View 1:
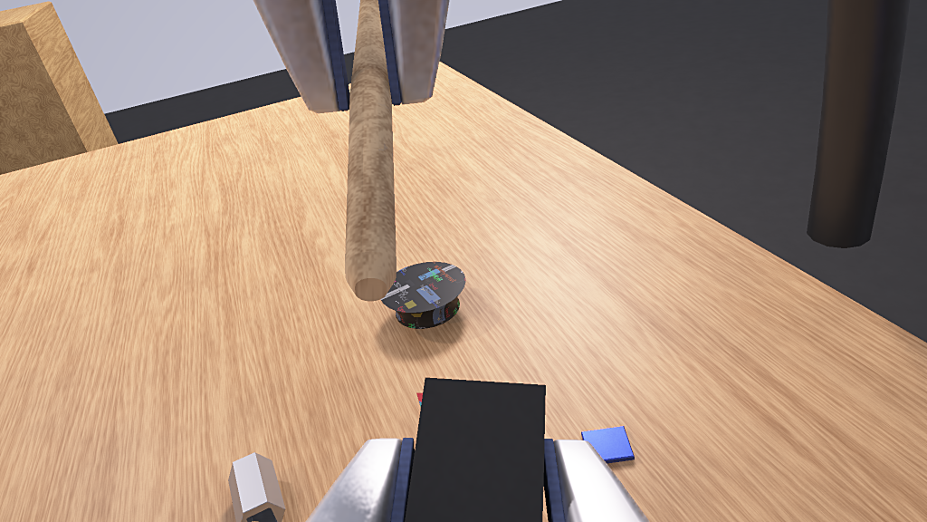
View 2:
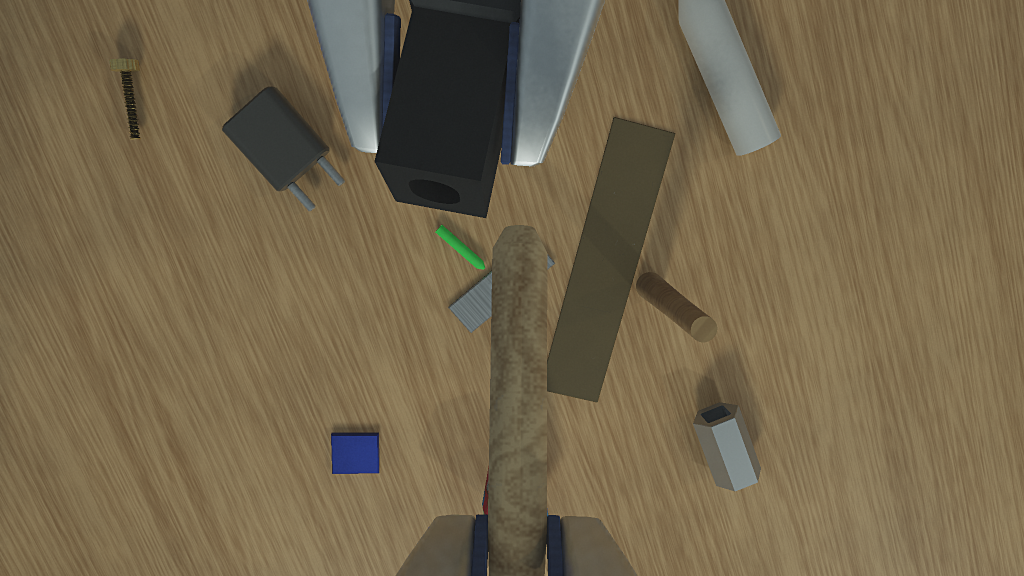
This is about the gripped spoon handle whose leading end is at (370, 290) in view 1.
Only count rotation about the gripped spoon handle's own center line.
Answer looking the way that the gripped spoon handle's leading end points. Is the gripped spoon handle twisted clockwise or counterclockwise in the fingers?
Counterclockwise
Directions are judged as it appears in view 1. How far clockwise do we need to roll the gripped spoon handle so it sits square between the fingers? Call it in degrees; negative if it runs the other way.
-10
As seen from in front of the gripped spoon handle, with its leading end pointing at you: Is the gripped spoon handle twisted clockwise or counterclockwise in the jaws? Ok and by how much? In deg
10° clockwise
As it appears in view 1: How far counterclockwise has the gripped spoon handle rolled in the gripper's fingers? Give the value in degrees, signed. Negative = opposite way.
-10
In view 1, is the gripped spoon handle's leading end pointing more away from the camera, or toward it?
Toward
